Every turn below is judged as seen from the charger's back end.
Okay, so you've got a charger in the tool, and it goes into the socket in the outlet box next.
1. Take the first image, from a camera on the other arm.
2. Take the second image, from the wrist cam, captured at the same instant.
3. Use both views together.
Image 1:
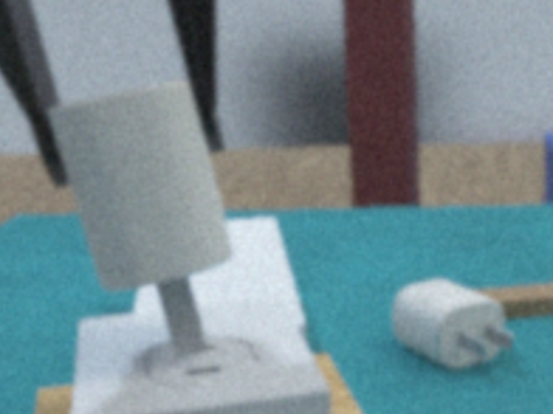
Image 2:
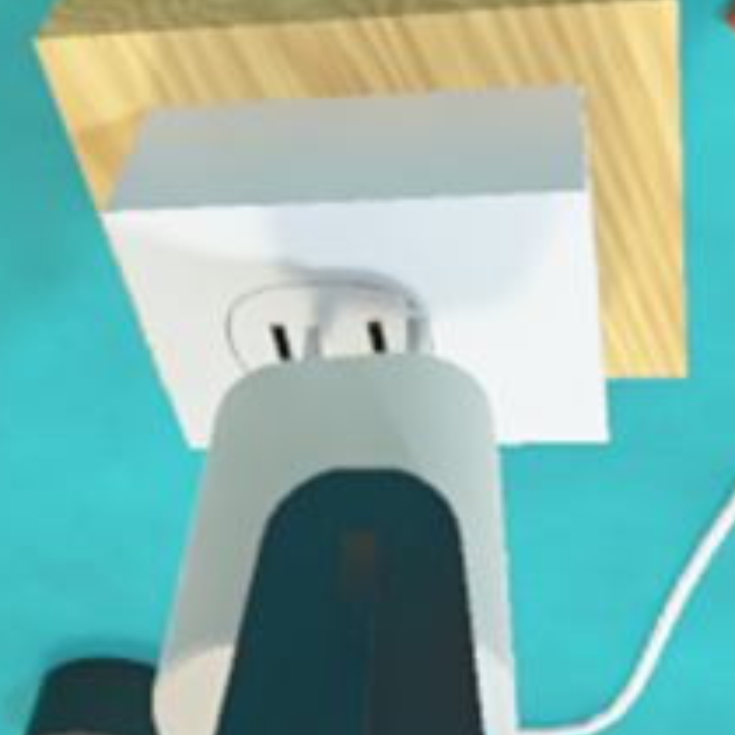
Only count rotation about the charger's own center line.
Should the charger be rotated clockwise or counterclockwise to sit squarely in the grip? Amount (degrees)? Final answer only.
5° clockwise

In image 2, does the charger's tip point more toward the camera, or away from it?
away
